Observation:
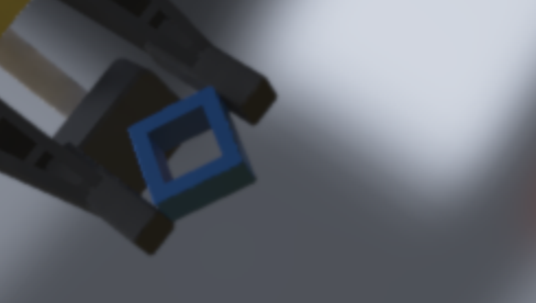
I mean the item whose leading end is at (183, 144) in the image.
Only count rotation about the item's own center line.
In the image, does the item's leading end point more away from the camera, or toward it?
Toward

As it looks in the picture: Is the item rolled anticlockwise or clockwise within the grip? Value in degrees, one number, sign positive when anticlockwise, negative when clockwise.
-29

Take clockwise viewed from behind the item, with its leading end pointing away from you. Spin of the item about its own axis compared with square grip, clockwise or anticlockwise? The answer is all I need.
Anticlockwise
